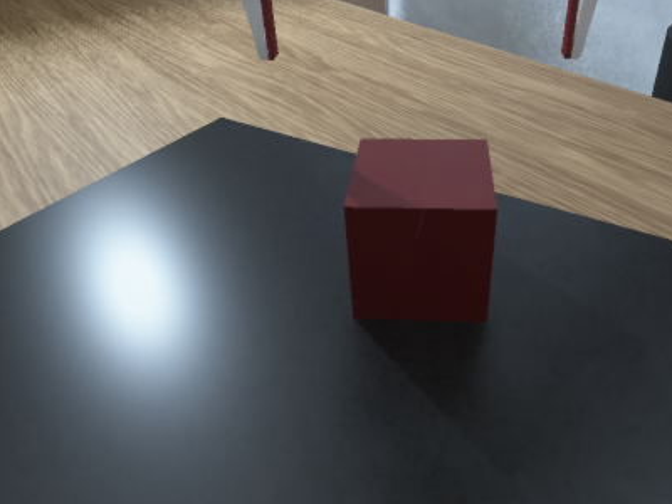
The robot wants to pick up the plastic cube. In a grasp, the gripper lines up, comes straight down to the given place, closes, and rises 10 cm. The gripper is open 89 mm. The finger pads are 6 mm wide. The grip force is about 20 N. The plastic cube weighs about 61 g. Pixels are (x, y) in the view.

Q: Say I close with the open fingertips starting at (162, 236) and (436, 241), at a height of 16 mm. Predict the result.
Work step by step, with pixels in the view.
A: Way in: a finger hits the plastic cube at (442, 170).
Answer: A finger hits the plastic cube on the way in.
